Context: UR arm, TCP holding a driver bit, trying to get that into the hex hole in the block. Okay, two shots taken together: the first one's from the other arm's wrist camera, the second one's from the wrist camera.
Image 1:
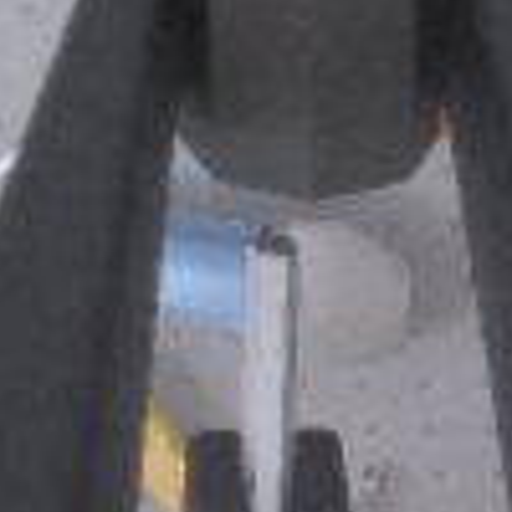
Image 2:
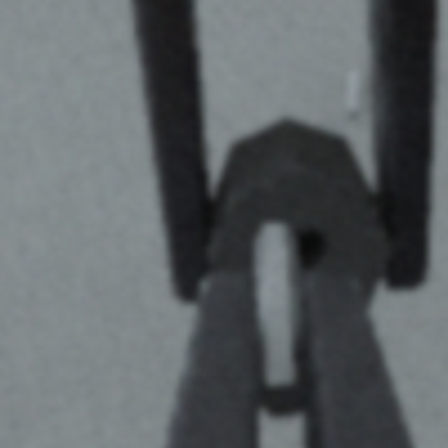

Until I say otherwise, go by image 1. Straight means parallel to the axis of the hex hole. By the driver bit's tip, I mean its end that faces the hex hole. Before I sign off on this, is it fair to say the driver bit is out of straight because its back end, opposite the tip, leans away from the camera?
Yes
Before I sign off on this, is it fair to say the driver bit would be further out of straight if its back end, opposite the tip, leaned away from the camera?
Yes
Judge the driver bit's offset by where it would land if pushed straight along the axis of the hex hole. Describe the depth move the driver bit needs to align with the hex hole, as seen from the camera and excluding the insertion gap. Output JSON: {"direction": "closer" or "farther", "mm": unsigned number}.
{"direction": "farther", "mm": 4}
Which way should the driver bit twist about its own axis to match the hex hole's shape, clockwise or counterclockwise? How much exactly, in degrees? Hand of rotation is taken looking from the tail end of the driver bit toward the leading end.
Can't tell exactly from this view: somewhere between 9 degrees clockwise and 20 degrees counterclockwise. I'd look again from closer, or from another side.
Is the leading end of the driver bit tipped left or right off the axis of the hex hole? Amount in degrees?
1 degree right
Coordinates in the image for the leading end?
(273, 243)
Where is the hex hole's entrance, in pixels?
(321, 144)
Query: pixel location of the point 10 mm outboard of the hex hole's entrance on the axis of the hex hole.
(320, 242)
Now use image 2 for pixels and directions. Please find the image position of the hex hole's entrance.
(308, 250)
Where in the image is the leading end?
(275, 239)
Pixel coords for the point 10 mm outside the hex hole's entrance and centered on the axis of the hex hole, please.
(313, 275)
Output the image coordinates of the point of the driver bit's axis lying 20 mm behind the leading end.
(278, 304)
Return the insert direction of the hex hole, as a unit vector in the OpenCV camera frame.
[-0.01, -0.35, 0.94]
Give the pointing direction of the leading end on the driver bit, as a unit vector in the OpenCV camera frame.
[0.01, -0.40, 0.92]
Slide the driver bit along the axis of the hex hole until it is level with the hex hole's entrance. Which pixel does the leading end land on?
(273, 221)
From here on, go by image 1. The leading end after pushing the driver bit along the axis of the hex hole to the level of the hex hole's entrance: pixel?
(273, 166)
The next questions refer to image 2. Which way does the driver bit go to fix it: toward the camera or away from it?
Away from the camera, 4 mm.
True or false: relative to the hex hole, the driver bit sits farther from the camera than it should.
False
